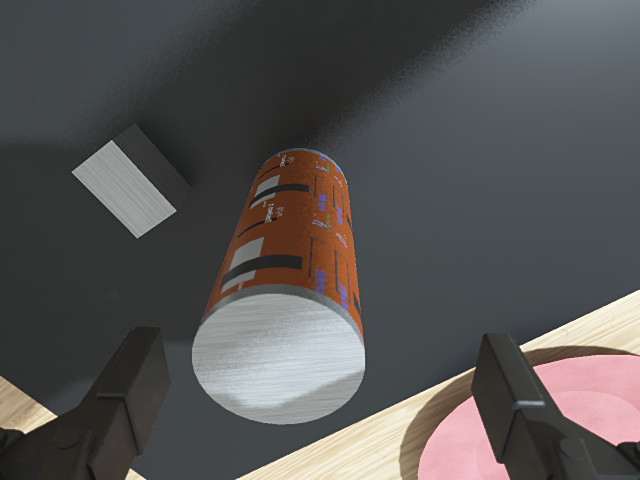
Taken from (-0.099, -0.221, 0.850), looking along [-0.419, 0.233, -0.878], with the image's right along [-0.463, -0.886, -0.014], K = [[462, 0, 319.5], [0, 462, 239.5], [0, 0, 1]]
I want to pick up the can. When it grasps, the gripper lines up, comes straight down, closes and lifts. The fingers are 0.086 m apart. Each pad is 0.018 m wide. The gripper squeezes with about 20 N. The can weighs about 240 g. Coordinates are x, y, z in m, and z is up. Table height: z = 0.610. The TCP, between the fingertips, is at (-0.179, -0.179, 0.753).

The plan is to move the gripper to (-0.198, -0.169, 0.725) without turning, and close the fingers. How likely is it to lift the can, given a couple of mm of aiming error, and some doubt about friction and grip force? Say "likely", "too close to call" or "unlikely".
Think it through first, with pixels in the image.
Open fingertips: (200, 347) and (444, 351)
Their height above the table: 0.115 m
Way in: clear.
The fingers overlap it by 0.019 m from their tips.
Width at the pads: 0.054 m
Once gripped, the pads press on it about 5° from head-on.
Weight: about 240 g
Center of mass: (292, 254), 0.011 m horizontally from the middle of where it's gripped
The pads can hold that.
Answer: likely

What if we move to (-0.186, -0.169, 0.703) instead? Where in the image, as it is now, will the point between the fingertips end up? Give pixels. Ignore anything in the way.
(307, 287)

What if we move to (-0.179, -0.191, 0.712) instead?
(353, 264)

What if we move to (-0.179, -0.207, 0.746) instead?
(413, 306)

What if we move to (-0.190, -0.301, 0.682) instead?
(637, 126)
